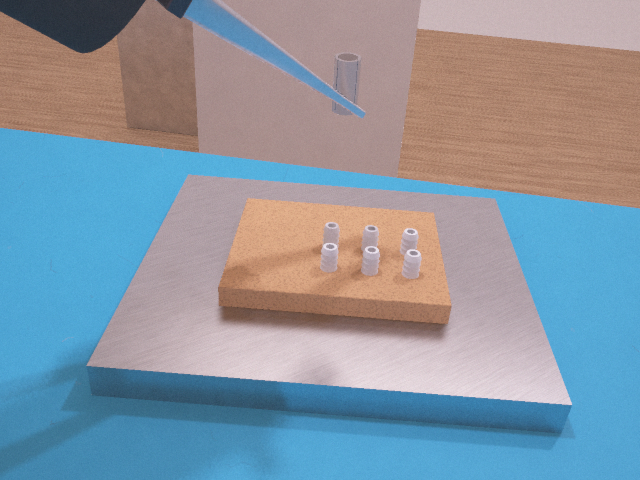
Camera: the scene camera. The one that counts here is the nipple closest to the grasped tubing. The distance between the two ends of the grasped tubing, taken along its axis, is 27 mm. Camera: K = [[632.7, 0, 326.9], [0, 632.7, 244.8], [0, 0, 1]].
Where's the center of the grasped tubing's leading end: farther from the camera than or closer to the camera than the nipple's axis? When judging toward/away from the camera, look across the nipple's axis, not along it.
Farther
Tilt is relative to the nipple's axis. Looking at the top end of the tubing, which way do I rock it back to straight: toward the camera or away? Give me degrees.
Away from the camera, 4.2°
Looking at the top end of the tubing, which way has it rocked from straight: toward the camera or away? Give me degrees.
Toward the camera, 4.2°
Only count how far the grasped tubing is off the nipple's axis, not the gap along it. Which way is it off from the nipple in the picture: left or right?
Right
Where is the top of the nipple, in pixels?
(332, 225)
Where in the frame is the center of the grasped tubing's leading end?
(344, 110)
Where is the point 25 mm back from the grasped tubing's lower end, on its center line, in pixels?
(347, 61)
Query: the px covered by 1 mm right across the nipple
1.8
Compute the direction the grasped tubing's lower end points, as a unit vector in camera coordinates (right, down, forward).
[-0.05, 0.80, 0.60]
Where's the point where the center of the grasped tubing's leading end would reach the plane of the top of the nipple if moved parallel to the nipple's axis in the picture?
(335, 223)
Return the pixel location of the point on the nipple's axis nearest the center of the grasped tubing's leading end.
(340, 111)
